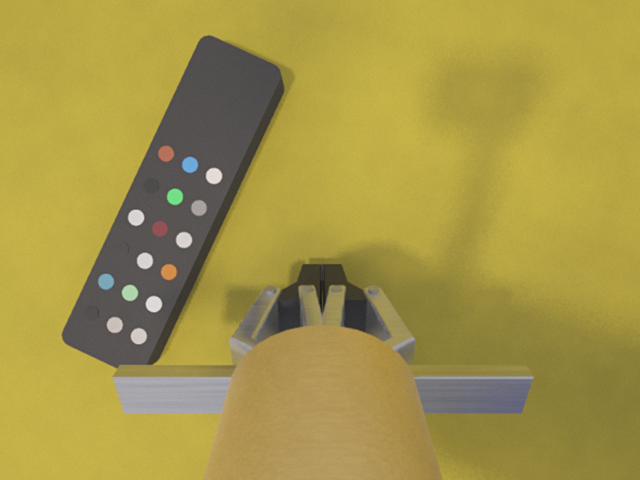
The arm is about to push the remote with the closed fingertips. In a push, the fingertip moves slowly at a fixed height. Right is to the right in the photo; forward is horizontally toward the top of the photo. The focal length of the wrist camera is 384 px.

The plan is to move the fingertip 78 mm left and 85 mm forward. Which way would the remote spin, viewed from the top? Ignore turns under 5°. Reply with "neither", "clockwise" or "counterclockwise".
counterclockwise
